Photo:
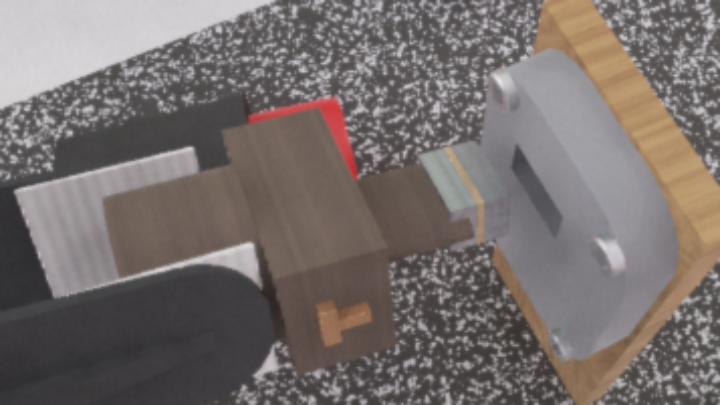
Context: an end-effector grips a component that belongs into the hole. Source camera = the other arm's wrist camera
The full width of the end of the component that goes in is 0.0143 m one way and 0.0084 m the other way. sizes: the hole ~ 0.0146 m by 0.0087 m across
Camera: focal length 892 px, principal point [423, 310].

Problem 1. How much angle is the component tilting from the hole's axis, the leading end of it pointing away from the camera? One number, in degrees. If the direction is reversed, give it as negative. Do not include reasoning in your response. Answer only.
2.7

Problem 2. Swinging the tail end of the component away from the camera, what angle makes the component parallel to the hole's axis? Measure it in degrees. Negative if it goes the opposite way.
2.7
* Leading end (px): [492, 186]

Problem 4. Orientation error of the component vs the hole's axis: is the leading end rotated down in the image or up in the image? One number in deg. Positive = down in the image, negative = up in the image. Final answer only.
9.6

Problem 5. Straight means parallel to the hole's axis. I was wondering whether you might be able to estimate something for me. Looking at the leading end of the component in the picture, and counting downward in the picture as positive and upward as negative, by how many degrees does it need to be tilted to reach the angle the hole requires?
-9.6°
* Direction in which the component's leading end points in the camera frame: [0.94, -0.28, 0.20]

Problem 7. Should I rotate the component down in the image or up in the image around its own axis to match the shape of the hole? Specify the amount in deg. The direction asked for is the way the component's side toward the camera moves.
21.4 degrees down

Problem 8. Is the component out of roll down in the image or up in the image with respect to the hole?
Up

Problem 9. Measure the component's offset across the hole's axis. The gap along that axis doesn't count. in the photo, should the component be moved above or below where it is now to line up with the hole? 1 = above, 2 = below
2

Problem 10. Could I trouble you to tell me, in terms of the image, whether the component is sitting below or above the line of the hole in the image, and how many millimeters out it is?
Above, 3.8 mm
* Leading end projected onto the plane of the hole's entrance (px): [524, 171]
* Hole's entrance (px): [536, 191]

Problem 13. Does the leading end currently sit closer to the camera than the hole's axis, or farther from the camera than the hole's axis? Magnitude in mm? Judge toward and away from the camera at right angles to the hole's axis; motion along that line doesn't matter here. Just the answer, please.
1.2 mm farther

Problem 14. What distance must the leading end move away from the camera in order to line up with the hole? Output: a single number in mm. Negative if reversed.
-1.2
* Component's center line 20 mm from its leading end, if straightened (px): [381, 240]
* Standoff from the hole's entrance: 5.8 mm

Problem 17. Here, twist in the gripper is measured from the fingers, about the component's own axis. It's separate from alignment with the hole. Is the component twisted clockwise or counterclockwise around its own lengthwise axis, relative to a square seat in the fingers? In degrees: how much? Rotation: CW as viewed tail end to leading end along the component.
10.8 degrees clockwise
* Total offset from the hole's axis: 3.9 mm
